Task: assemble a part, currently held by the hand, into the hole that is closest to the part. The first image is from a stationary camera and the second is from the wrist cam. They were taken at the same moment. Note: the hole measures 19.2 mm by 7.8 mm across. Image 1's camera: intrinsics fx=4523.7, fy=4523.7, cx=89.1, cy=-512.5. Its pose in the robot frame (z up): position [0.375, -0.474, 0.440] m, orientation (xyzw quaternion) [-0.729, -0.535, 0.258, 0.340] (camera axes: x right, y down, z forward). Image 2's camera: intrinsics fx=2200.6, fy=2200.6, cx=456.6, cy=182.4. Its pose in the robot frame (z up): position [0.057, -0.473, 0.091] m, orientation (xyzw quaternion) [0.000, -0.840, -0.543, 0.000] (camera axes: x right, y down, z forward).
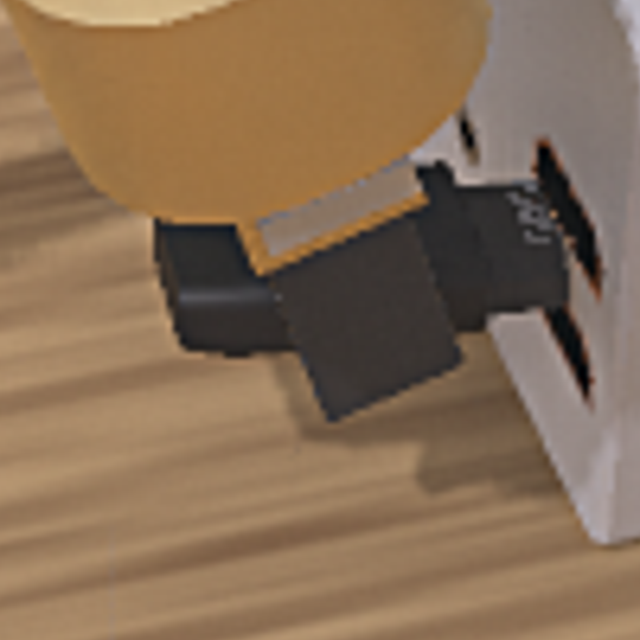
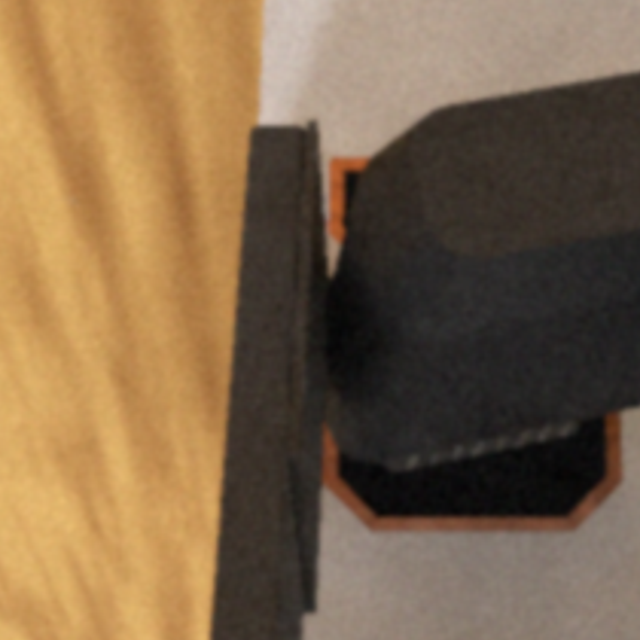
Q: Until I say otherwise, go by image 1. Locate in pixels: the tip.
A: [549, 235]
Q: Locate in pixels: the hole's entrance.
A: [568, 209]
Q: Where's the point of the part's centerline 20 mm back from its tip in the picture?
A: [379, 253]
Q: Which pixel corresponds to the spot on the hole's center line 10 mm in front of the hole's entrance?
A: [486, 229]
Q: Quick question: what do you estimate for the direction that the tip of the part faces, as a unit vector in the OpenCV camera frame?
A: [0.99, -0.08, 0.13]
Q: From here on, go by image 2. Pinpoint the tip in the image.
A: [471, 404]
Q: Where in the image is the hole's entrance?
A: [472, 464]
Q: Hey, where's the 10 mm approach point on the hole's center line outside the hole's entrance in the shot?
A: [473, 420]
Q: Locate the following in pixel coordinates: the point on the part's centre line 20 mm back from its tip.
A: [520, 311]
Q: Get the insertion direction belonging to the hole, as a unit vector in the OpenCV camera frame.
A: [0.00, 0.41, 0.91]
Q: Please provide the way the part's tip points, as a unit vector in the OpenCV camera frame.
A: [-0.15, 0.38, 0.91]
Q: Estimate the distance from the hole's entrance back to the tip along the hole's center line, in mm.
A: 2.1
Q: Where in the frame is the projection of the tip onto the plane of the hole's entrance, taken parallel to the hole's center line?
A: [471, 414]
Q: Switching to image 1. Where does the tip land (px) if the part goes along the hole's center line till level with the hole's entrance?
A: [566, 231]
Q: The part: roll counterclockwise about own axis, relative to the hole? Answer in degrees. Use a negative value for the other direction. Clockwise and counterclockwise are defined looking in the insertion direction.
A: +15
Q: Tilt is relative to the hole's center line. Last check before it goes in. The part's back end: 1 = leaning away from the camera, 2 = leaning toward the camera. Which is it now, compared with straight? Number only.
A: 1
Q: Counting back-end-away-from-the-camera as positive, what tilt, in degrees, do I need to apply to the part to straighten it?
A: -4 degrees
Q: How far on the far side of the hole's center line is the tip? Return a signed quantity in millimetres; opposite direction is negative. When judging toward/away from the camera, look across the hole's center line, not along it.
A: +2.9
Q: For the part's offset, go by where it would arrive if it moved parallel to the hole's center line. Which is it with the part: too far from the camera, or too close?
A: Too far from the camera, 2.9 mm.
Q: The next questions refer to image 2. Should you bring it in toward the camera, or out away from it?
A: In toward the camera
